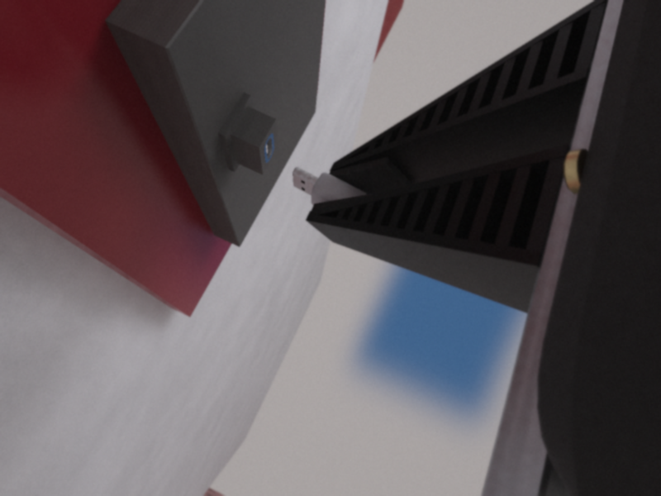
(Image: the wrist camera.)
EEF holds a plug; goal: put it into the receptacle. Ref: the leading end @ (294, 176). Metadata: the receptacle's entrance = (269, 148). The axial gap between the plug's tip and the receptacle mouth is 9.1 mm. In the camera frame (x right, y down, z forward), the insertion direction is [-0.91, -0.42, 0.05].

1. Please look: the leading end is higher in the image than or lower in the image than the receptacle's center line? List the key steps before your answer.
Leading end at (294, 176), receptacle at (269, 148)
Gap along the axis ≈ 9.1 mm
Pushed straight in, it lands at (264, 162)
Its miss has a component of 14.7 px toward the bottom of the picture
Scale that way ≈ 3.78 px/mm
Offset = 14.7 / 3.78 = 3.9 mm
So: Lower

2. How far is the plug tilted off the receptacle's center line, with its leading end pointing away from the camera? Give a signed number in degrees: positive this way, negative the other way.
+6

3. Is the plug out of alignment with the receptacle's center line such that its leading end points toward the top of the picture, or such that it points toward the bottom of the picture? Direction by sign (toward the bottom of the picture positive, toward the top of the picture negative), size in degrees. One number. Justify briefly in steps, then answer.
Leading end at (294, 176)
10 mm back along its center line: (327, 193)
If it were straight, that would be at (328, 191)
The difference has a component of 1.8 px toward the bottom of the picture
At about 3.79 px/mm, that's 1.8 / 3.79 = 0.5 mm
Its rear end leans asin(0.5 / 10) = 3° that way, so its leading end points toward the top of the picture
So: -3

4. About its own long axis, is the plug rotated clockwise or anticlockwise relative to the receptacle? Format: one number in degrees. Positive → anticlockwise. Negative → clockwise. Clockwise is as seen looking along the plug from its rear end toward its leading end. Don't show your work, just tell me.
-3
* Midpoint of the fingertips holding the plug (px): (333, 202)
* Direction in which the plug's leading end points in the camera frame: [-0.87, -0.47, 0.15]
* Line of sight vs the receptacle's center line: 75°
